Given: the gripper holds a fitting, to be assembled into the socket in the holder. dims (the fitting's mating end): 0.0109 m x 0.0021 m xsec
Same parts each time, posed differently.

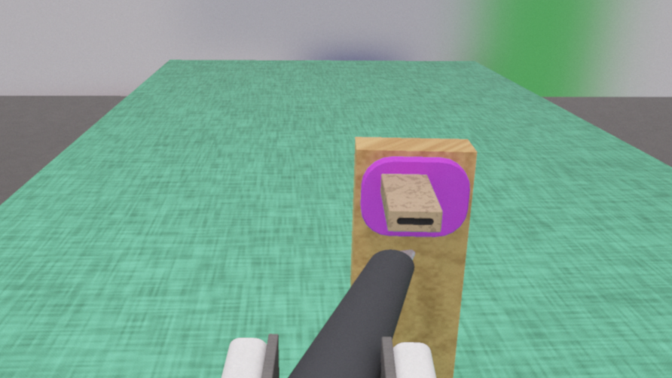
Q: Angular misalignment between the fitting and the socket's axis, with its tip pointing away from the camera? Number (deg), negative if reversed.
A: 5

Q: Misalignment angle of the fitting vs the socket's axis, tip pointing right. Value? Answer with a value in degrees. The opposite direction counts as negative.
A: 17

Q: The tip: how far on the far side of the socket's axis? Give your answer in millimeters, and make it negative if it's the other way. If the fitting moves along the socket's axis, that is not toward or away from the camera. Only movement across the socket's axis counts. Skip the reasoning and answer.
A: 5

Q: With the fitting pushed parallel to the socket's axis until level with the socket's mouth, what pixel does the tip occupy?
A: (394, 241)

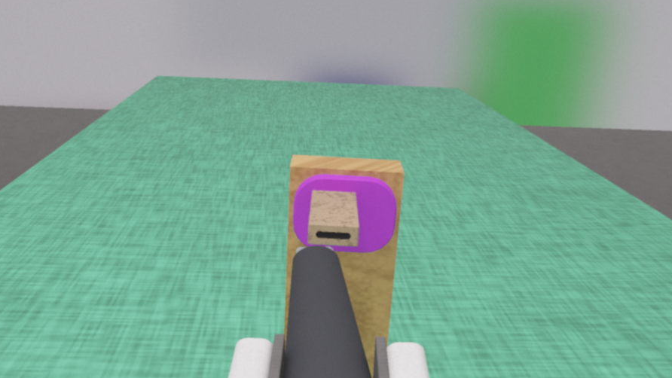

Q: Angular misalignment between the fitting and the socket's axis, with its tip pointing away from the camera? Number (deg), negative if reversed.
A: -1

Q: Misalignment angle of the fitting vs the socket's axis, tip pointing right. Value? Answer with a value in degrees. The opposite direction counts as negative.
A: -4

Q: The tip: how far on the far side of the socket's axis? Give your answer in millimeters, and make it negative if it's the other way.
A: -1

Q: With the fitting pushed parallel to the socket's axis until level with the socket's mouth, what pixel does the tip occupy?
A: (316, 231)

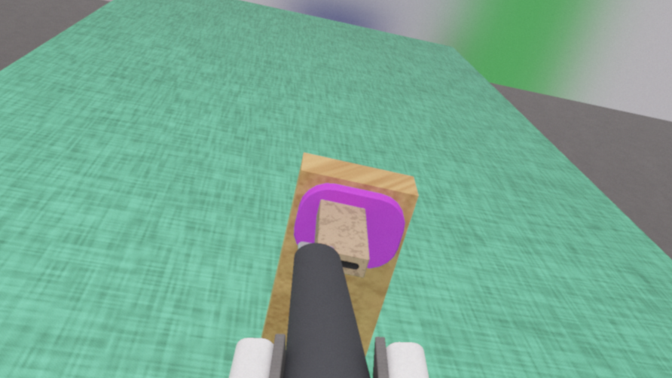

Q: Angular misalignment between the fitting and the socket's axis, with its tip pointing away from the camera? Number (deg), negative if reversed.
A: 4

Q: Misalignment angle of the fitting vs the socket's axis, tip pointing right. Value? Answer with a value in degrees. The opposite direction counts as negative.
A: -4

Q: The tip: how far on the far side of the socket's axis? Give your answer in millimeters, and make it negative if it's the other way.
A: -6

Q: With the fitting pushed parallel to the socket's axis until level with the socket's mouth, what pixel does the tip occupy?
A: (316, 244)

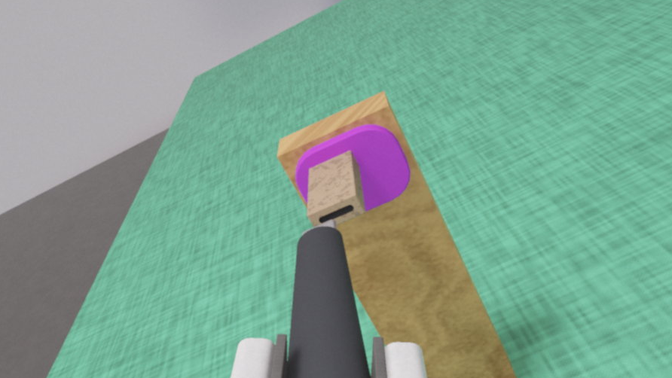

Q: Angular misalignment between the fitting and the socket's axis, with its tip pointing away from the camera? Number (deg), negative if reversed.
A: -1

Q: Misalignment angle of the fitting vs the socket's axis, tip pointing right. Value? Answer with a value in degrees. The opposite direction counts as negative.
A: -2

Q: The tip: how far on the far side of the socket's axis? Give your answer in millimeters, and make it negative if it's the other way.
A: 2

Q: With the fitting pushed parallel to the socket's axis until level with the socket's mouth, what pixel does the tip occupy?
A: (319, 221)

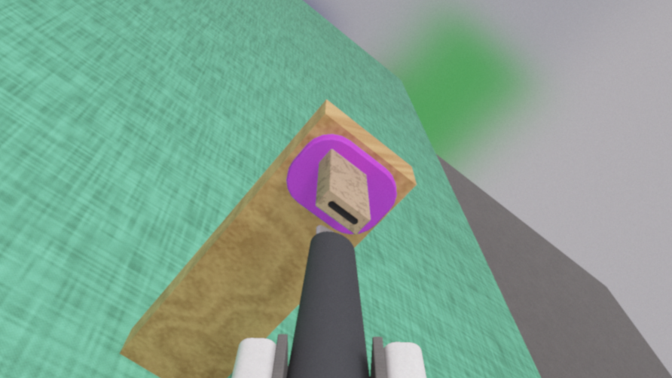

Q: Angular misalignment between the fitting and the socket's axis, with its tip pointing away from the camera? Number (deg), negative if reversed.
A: 0

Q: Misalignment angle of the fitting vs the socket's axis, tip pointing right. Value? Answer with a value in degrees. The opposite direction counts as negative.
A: 0

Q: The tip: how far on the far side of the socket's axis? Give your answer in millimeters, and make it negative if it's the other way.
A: 4

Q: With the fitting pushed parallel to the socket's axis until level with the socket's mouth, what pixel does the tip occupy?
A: (333, 223)

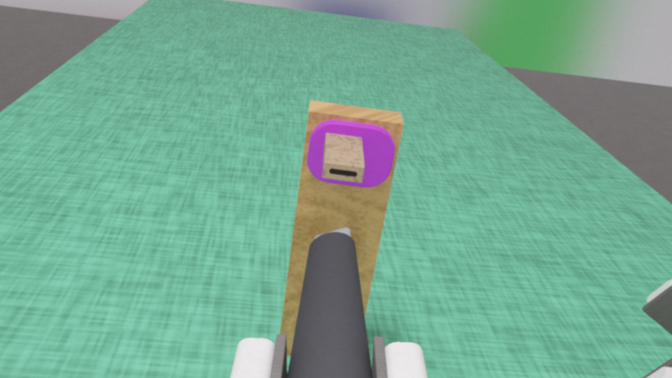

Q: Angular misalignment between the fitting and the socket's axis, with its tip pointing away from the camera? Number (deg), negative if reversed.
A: 0

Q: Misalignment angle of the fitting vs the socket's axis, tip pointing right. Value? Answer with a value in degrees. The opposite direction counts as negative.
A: 0

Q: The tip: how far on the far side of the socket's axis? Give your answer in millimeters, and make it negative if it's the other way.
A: -8

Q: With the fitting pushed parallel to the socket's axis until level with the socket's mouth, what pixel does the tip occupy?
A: (334, 152)

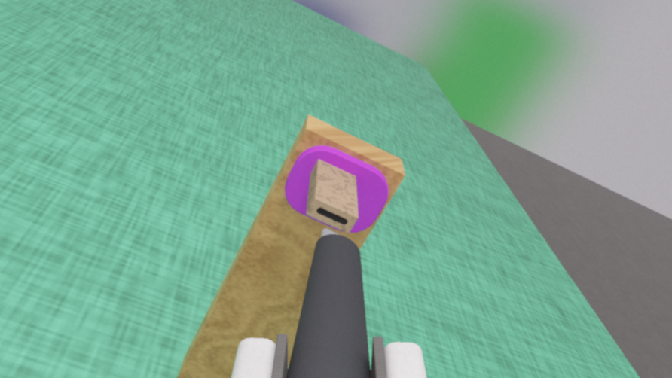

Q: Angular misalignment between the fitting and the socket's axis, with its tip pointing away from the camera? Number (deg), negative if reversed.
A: 1

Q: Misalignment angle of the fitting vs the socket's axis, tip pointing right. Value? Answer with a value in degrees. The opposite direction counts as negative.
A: 2

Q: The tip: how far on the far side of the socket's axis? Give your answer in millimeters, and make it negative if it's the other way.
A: -5

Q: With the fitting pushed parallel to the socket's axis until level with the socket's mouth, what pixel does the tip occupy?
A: (338, 203)

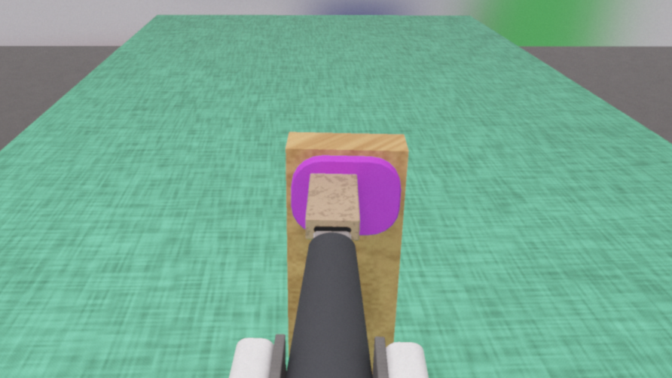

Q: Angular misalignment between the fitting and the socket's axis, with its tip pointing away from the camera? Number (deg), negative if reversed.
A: 0

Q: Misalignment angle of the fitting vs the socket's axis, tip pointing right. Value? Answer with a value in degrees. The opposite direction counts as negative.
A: 0

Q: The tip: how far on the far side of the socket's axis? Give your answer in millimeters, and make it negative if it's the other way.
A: 0

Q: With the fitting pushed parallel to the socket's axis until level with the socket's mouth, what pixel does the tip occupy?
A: (332, 229)
